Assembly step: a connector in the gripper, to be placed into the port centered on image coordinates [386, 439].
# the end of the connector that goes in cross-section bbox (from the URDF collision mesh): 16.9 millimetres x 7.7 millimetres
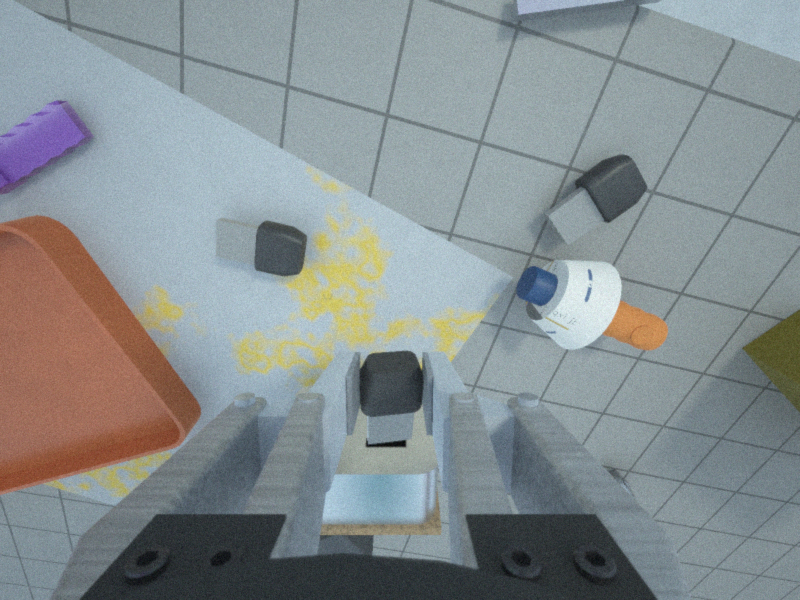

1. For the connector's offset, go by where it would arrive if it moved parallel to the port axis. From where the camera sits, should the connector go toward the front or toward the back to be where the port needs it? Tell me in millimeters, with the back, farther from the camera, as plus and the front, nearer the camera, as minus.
+11 mm

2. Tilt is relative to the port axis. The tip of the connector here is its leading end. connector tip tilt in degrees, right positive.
-3

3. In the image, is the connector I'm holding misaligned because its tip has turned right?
No

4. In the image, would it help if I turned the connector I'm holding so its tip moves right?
Yes

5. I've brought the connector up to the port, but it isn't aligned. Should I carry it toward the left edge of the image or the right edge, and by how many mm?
The left edge, 1 mm

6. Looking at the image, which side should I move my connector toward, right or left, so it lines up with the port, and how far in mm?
Left, 1 mm

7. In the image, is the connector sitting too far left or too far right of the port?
Right

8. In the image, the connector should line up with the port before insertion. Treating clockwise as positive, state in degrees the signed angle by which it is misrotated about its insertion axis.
-10°

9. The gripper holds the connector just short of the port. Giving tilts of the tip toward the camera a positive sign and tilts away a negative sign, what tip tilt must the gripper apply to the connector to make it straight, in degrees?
+5°
